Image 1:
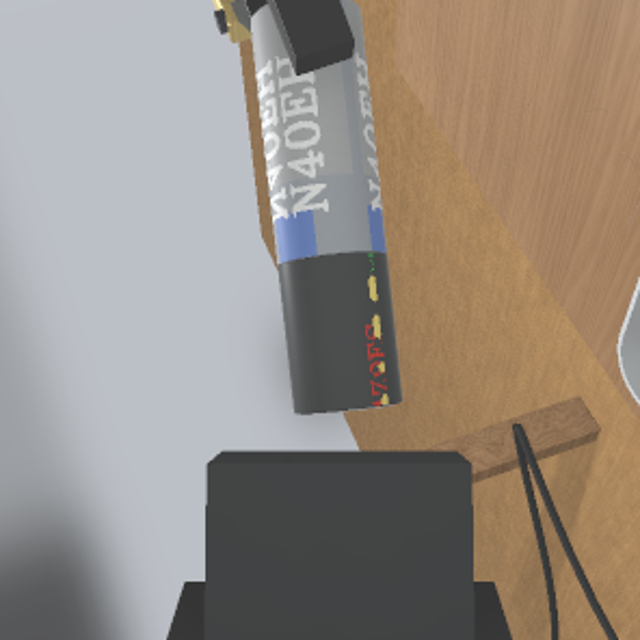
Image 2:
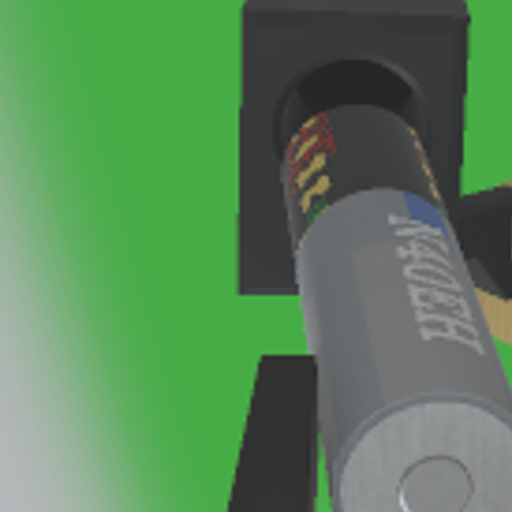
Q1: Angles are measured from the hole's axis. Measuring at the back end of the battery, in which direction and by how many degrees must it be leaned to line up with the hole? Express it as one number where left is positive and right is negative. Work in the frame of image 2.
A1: +7°
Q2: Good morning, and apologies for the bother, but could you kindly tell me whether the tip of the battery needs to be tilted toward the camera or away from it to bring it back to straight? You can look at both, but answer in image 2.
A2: Away
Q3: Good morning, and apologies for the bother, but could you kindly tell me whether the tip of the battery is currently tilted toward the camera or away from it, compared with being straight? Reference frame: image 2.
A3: Toward
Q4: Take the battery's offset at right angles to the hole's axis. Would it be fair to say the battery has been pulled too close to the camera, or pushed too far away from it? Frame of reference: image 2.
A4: pushed
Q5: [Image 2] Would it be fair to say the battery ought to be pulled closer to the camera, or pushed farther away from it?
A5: pulled
